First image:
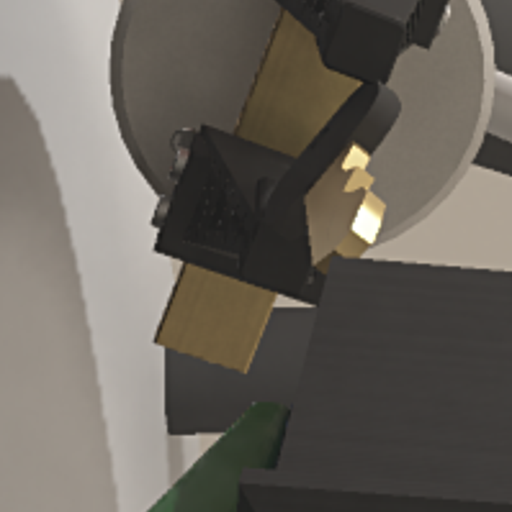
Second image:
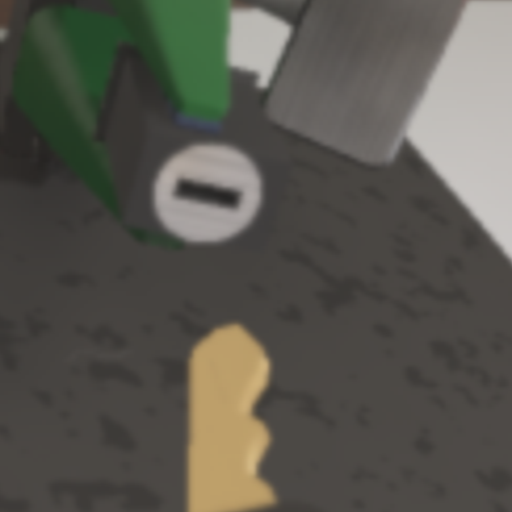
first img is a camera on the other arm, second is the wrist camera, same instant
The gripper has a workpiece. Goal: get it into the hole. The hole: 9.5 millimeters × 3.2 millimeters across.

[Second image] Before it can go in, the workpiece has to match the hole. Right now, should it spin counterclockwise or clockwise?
clockwise

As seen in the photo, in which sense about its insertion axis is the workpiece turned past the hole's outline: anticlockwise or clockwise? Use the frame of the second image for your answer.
anticlockwise

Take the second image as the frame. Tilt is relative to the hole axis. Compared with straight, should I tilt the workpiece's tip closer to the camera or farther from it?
Farther from the camera.

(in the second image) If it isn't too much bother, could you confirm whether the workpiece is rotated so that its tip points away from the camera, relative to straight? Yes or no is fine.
No

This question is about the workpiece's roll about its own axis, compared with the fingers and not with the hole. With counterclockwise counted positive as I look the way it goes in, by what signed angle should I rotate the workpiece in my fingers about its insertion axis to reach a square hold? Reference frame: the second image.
-18°

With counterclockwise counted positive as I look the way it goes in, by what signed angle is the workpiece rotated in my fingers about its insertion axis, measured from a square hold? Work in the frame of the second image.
18°

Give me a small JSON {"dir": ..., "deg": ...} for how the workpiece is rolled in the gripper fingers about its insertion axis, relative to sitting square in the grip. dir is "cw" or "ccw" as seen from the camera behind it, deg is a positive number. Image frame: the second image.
{"dir": "ccw", "deg": 18}

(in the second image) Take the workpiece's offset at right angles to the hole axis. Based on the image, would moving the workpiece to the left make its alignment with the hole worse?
Yes

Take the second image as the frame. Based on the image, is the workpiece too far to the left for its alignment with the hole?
Yes

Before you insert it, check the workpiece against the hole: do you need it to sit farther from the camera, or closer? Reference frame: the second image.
Closer

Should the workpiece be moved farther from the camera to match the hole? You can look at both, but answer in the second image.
No

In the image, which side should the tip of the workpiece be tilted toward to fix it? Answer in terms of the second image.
Left

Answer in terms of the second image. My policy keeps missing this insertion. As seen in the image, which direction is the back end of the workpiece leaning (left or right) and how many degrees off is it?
Left, 9 degrees
